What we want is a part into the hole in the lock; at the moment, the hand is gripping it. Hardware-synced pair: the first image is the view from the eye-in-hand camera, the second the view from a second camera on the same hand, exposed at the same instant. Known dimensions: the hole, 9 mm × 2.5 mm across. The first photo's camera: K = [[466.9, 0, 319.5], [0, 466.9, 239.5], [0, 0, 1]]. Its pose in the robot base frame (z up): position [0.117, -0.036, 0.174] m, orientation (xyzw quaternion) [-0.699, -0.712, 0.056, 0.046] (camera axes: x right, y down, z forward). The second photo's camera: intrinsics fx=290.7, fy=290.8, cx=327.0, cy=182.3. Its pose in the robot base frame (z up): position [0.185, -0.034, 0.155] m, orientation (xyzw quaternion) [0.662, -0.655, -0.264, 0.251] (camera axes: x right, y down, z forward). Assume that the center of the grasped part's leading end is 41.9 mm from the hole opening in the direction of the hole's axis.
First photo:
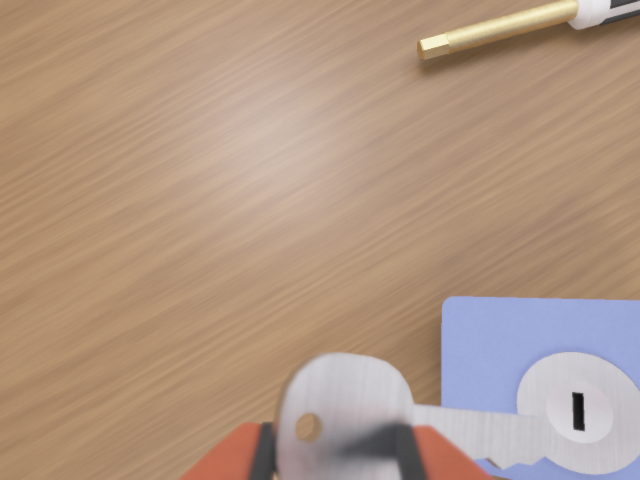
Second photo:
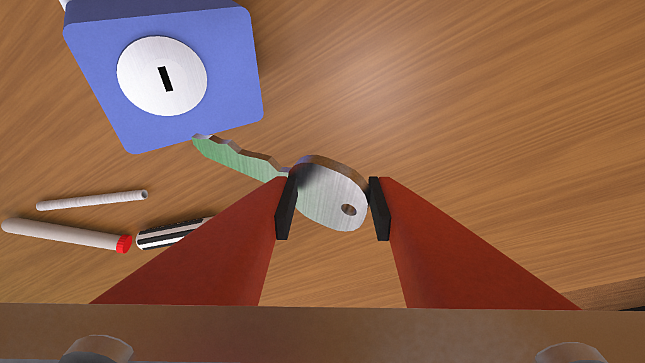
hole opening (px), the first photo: (578, 411)
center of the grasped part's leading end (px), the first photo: (553, 444)
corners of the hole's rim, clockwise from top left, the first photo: (572, 391), (583, 393), (585, 431), (573, 429)
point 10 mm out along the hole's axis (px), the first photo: (573, 418)
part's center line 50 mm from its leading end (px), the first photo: (280, 423)
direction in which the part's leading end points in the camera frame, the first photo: [0.91, 0.21, 0.35]
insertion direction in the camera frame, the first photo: [0.56, 0.14, 0.82]
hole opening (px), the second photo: (165, 79)
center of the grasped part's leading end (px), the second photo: (195, 138)
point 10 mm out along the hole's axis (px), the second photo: (171, 90)
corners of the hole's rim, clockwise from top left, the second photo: (157, 67), (165, 66), (173, 90), (166, 91)
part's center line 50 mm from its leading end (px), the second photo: (364, 211)
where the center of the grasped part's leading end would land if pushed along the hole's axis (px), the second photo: (166, 81)
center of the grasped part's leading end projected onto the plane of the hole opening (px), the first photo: (578, 407)

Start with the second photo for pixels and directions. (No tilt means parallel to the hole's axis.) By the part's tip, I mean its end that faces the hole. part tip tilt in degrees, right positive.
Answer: -32.5

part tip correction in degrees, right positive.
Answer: 32.5

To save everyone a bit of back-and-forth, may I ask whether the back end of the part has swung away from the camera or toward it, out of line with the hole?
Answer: Away

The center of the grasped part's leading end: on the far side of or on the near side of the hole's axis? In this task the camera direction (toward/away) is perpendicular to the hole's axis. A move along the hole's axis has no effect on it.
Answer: far side

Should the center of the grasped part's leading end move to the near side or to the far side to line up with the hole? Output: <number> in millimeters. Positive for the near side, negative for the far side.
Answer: 0.9

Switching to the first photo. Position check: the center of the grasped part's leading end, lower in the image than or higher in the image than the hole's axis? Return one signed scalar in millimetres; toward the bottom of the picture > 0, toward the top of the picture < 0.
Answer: -0.9

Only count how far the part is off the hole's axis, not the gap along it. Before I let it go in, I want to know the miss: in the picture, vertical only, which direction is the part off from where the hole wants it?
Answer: Up
